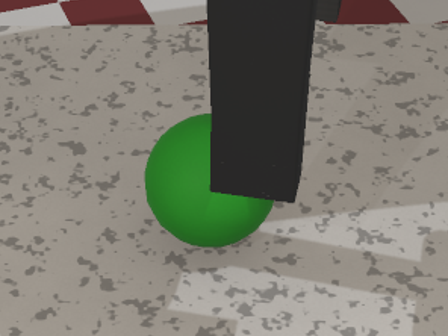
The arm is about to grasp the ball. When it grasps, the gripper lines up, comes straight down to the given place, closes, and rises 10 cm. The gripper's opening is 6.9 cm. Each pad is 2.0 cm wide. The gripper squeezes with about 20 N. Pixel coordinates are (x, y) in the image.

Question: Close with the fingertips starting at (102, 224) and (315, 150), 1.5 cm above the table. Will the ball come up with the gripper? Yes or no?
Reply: Yes
